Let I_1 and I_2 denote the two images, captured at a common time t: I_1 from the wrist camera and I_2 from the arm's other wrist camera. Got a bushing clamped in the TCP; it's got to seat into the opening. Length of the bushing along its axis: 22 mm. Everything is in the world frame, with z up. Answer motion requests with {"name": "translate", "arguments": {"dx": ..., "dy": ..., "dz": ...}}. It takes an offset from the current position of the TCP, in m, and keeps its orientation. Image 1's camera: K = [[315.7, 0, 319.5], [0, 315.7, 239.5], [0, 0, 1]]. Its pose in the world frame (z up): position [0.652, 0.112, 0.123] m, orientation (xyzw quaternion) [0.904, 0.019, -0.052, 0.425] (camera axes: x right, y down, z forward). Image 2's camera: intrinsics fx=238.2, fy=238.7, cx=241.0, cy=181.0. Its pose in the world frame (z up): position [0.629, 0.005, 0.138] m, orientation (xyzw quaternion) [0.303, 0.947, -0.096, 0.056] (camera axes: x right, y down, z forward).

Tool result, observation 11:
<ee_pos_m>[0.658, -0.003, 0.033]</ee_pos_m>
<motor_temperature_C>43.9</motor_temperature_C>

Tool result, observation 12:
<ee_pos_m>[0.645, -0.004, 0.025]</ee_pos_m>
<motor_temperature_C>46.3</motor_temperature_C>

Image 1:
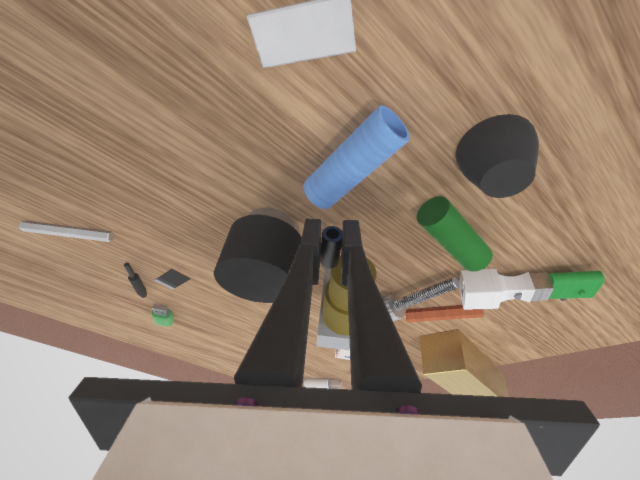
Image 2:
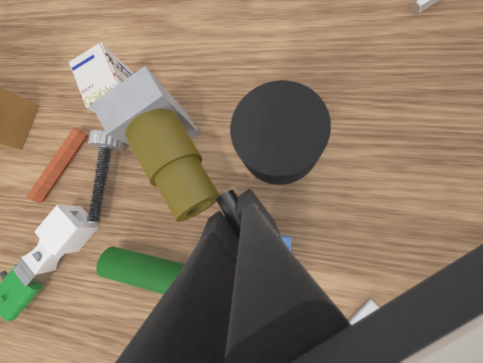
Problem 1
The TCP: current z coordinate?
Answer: 0.025
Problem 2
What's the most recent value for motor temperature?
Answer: 46.3 C
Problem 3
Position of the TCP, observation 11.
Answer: [0.658, -0.003, 0.033]
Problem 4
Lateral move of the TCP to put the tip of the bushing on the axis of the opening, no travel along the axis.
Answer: {"name": "translate", "arguments": {"dx": 0.013, "dy": -0.001, "dz": 0.005}}
